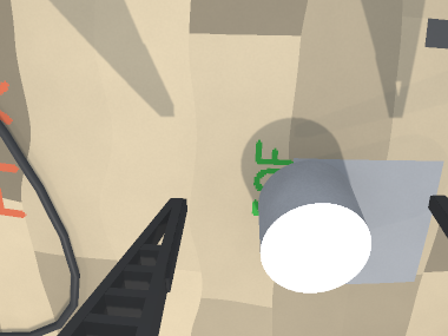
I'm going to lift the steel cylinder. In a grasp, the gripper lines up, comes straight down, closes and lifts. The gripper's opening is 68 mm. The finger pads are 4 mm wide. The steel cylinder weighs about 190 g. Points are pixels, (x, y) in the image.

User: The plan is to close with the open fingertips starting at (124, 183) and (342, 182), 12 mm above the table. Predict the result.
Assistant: A finger hits the steel cylinder on the way in.
